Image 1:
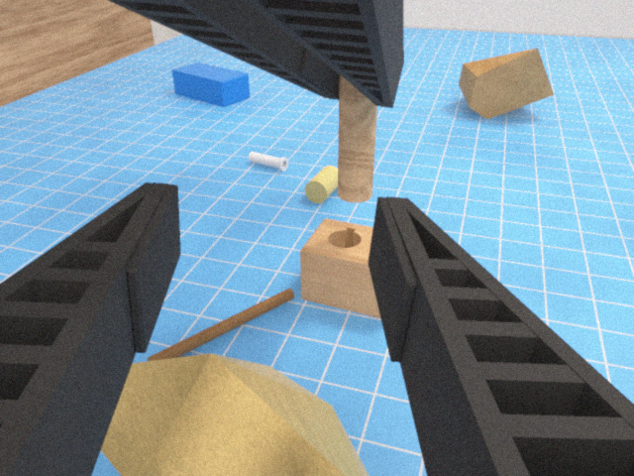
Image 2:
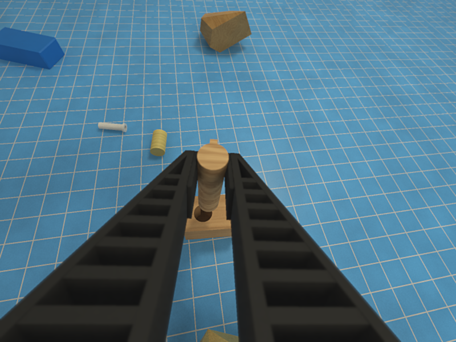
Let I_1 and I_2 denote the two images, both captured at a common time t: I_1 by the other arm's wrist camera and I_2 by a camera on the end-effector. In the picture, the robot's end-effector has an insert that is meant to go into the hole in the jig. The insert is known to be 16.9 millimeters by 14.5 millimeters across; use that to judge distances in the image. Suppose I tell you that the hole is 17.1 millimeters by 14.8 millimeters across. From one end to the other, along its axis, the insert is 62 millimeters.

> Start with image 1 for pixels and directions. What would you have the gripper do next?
Tilt the insert's tail end 2° away from the viewer, pivoting on its tip. Twist it 6° anticlockwise, as seen from its tail end. Shift the insert 0.0038 m to the left and 0.0011 m away from the viewer. Then slide it straight in.
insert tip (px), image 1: (354, 194)
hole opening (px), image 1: (344, 238)
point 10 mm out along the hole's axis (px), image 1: (345, 219)
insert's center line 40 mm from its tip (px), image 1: (358, 101)
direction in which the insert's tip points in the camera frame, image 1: [0.01, 0.83, 0.56]
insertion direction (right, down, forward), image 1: [0.01, 0.85, 0.53]
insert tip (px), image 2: (208, 201)
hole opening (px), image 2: (203, 213)
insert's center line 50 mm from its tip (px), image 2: (211, 168)
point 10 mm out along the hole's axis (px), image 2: (203, 208)
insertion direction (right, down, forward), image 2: [-0.09, 0.50, 0.86]
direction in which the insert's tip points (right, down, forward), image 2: [-0.11, 0.46, 0.88]
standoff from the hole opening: 0.0229 m
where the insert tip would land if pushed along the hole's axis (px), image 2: (208, 212)
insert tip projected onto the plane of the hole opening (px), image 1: (353, 240)

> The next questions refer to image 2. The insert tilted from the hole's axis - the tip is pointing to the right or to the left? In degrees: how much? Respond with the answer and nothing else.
left, 1°
